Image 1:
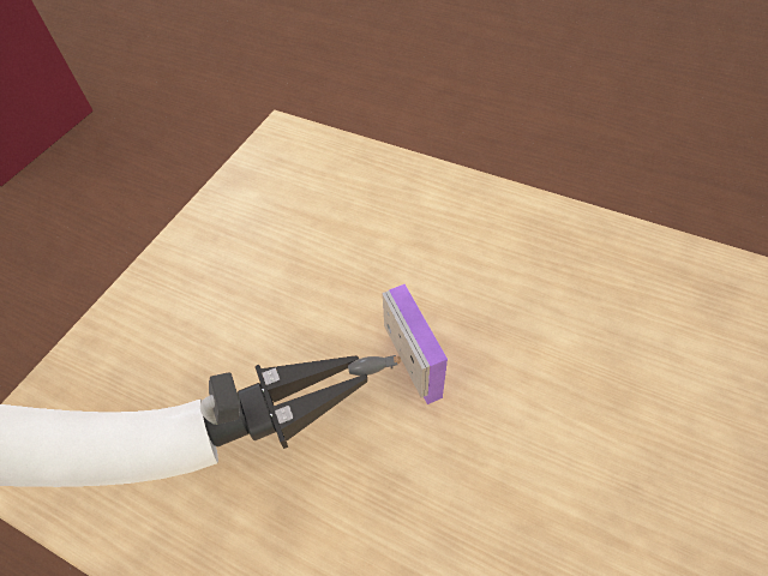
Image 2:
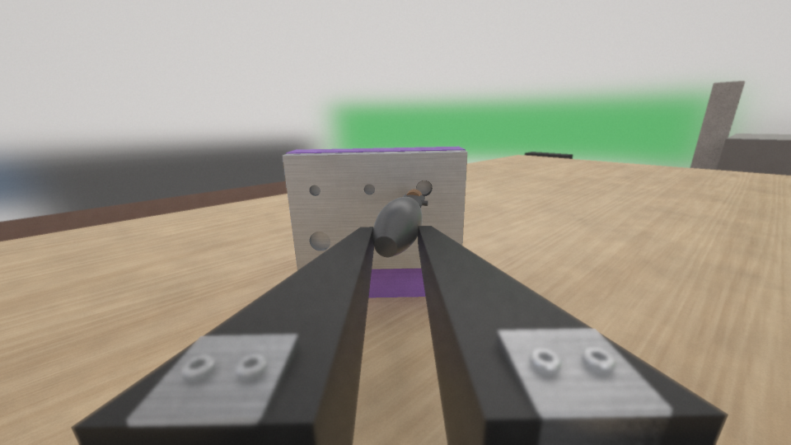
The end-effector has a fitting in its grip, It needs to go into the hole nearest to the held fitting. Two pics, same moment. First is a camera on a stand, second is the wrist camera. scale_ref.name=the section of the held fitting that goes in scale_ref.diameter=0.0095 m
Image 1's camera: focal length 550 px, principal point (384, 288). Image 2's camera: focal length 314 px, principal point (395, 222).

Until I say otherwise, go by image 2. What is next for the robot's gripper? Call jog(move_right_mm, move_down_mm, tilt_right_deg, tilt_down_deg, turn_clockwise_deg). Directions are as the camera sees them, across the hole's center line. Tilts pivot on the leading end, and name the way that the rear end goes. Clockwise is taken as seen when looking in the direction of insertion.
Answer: jog(6.3, -1.2, 15, -8, 0)
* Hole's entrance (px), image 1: (412, 359)
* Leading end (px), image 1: (401, 359)
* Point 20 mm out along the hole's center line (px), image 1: (397, 365)
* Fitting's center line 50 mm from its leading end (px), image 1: (360, 367)
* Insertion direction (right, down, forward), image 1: [0.92, -0.34, 0.20]
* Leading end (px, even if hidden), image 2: (415, 194)
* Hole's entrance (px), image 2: (424, 188)
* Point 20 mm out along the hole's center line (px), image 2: (427, 195)
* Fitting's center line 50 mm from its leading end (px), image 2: (394, 231)
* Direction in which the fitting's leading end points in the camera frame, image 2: [0.26, -0.43, 0.86]
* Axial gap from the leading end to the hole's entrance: 1.20 cm
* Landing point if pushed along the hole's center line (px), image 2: (414, 190)
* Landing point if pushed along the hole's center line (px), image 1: (409, 355)
